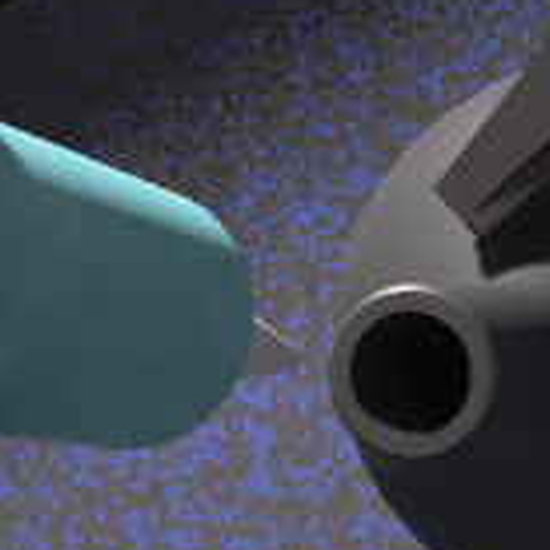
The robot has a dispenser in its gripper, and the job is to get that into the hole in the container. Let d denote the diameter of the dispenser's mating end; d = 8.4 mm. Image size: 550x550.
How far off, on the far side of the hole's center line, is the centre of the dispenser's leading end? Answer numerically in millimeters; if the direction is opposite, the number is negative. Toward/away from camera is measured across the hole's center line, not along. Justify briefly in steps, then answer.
Tip at (289, 359), hole at (409, 373)
Gap along the axis ≈ 11.7 mm
Pushed straight in, it lands at (349, 351)
Its miss has a component of 56.7 px away from the camera
Scale that way ≈ 13.45 px/mm
Offset = 56.7 / 13.45 = 4.2 mm
Final answer: +4.2

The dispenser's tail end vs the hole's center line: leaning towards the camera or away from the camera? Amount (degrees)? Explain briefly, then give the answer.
Tip at (289, 359)
30 mm back along its center line: (116, 314)
If it were straight, that would be at (92, 382)
The difference has a component of 31.7 px towards the camera
At about 16.25 px/mm, that's 31.7 / 16.25 = 2.0 mm
Its tail end leans asin(2.0 / 30) = 4° that way, so its tip points away from the camera
Final answer: Towards, 4 degrees

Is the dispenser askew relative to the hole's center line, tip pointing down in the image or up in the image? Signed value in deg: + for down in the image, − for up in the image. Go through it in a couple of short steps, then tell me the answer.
Tip at (289, 359)
30 mm back along its center line: (116, 314)
If it were straight, that would be at (92, 382)
The difference has a component of 64.0 px up in the image
At about 18.07 px/mm, that's 64.0 / 18.07 = 3.5 mm
Its tail end leans asin(3.5 / 30) = 7° that way, so its tip points down in the image
Final answer: +7

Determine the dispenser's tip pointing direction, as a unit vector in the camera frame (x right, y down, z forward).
[0.43, 0.12, 0.89]

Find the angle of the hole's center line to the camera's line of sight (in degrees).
19 degrees

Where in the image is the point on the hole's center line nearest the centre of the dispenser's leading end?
(353, 382)
